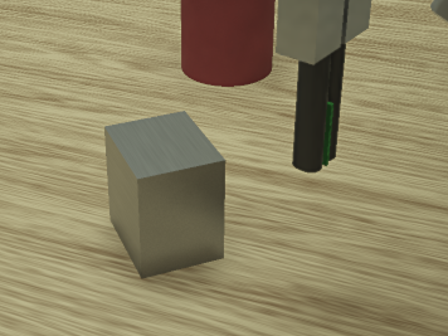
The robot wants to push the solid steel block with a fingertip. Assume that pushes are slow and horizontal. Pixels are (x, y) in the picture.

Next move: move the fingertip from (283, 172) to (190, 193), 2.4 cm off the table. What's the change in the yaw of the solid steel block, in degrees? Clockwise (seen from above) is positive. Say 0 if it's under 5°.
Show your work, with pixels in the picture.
In the picture, it goes mostly left.
The center of mass is at (163, 192). Projected to the push's height, it's at (164, 199).
The push's line passes through the center of mass.
Pushing left, through the center of mass, slides it with almost no turn.
Answer: 0
